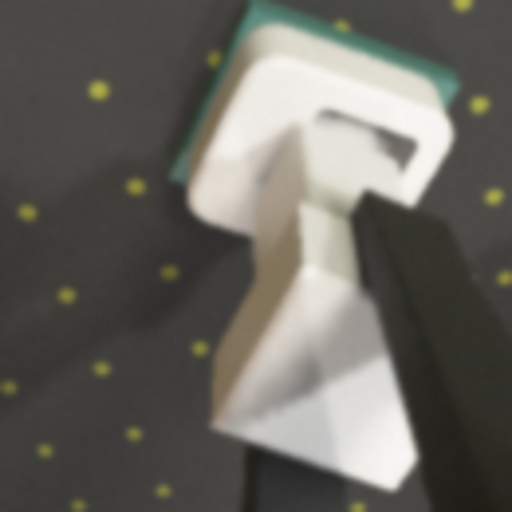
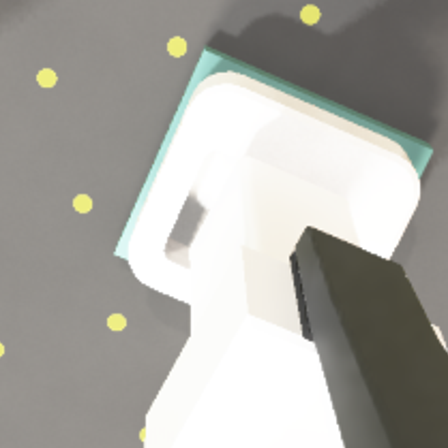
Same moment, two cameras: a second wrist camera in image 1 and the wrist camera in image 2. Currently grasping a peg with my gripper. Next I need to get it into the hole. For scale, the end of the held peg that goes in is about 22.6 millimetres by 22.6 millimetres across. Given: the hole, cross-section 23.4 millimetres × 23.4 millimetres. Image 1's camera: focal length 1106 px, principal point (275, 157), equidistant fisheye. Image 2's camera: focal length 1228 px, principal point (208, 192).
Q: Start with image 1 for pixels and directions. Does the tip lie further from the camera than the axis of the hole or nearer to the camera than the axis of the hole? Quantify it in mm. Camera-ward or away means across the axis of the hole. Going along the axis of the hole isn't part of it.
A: further, 0.4 mm

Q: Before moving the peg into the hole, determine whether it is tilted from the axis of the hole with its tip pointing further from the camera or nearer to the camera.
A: further

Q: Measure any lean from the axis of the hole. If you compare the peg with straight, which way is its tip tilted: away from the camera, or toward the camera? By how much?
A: Away from the camera, 10 degrees

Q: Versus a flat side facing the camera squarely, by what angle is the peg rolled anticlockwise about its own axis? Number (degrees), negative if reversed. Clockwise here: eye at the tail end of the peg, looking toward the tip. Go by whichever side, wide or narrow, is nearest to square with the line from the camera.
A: -34

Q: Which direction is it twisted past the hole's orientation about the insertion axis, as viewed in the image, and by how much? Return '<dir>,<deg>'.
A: clockwise,2

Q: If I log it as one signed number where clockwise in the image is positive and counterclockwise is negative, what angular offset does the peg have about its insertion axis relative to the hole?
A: 2°

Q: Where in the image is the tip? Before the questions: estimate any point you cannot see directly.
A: (325, 186)

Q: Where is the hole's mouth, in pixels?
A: (347, 168)

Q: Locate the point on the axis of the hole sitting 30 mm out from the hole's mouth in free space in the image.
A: (367, 262)

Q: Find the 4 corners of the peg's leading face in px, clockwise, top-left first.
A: (302, 123), (395, 163), (347, 246), (256, 208)

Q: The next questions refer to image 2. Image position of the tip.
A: (269, 227)

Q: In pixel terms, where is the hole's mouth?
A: (241, 227)

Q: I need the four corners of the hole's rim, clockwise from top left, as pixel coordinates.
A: (209, 145), (326, 196), (273, 305), (158, 257)

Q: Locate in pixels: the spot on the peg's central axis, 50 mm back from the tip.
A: (291, 381)

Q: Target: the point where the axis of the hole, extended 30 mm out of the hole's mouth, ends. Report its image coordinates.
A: (241, 281)

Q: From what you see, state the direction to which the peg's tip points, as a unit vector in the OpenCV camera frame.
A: [-0.02, -0.42, 0.91]

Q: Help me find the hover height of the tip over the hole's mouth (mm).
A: 4.2 mm

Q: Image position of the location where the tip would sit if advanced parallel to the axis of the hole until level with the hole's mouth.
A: (268, 220)

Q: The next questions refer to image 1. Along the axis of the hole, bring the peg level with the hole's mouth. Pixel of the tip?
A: (323, 174)

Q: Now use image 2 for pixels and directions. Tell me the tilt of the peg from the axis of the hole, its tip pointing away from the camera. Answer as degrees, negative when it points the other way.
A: -9

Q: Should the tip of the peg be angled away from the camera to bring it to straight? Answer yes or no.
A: yes
